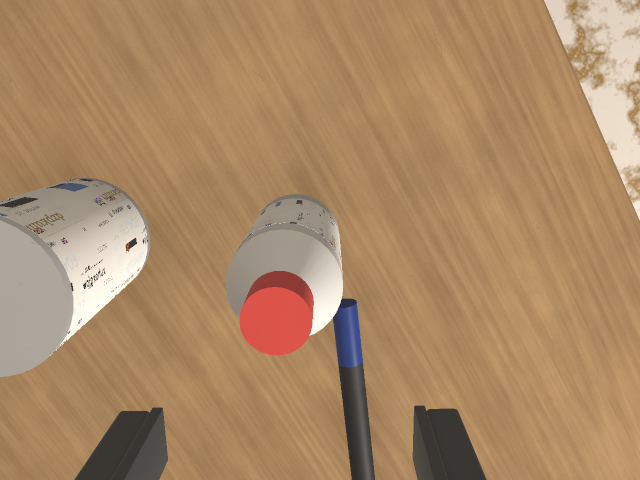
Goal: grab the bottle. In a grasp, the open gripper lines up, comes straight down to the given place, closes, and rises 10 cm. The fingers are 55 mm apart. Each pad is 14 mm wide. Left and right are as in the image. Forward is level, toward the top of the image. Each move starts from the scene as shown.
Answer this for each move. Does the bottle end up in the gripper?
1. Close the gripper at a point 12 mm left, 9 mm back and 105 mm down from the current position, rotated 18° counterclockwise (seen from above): Yes
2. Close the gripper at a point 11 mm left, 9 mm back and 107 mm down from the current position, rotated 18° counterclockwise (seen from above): Yes
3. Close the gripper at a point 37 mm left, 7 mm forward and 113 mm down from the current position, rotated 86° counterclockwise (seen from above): No
